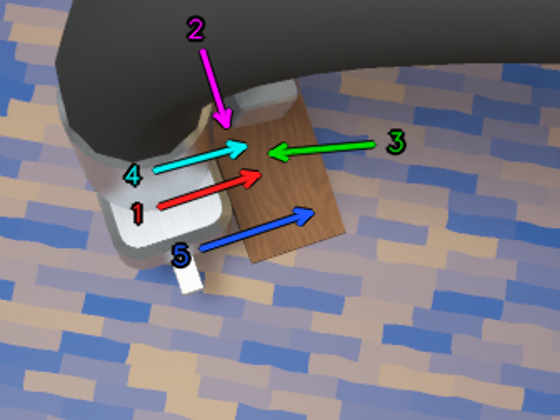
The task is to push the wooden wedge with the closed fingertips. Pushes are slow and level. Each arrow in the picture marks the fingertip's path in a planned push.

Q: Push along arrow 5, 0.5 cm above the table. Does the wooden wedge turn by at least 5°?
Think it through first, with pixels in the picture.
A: The push goes from (202, 248) to (310, 212).
In the picture, it goes mostly right.
The center of mass is at (265, 152).
The push's line passes below the center of mass.
Pushing right, below the center of mass, turns it counterclockwise.
Answer: Yes
